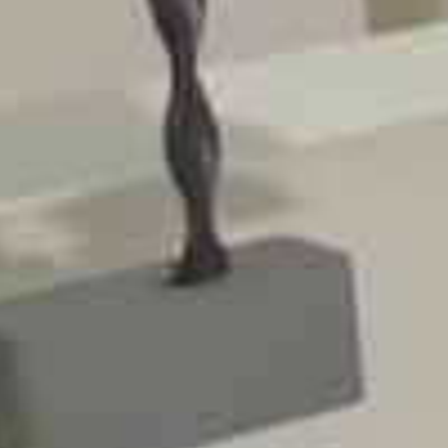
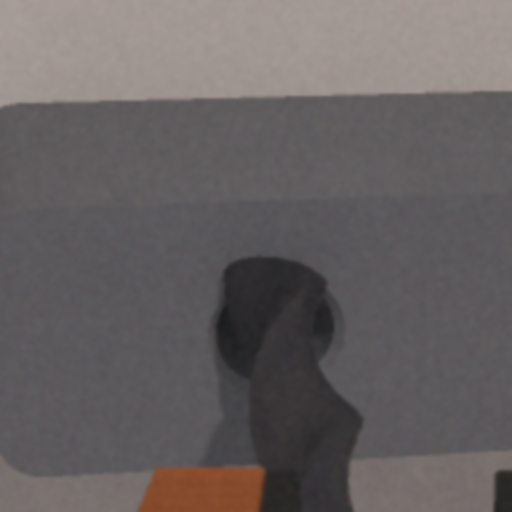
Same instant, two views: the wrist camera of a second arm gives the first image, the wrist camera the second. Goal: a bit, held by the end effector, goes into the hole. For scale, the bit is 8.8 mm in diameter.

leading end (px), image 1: [205, 275]
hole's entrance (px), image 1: [186, 277]
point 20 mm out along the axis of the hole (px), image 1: [169, 151]
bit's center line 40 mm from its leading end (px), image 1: [177, 9]
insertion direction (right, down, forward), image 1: [0.11, 0.91, 0.39]
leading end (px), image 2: [273, 277]
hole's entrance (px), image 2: [276, 335]
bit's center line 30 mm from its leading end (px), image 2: [316, 465]
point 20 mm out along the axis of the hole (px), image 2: [314, 448]
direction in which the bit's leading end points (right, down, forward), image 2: [-0.15, -0.58, 0.80]
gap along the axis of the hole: 1.2 mm
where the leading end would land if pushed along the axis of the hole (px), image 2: [271, 271]
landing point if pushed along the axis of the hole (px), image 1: [206, 283]
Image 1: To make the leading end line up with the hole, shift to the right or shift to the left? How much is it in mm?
left, 3.0 mm
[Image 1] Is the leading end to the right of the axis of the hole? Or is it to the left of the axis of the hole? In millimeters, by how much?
right, 3.0 mm
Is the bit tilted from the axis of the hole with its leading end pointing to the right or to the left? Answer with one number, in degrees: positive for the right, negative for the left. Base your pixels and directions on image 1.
-1
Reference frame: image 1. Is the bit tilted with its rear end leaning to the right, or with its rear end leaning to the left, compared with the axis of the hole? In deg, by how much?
right, 1°
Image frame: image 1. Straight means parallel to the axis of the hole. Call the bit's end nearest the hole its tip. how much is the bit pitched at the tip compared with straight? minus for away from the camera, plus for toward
+3°
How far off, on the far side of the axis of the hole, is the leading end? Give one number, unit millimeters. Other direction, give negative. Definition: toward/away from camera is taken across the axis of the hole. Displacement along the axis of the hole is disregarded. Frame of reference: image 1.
-5.5
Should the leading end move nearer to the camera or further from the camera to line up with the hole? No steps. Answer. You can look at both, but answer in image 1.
further
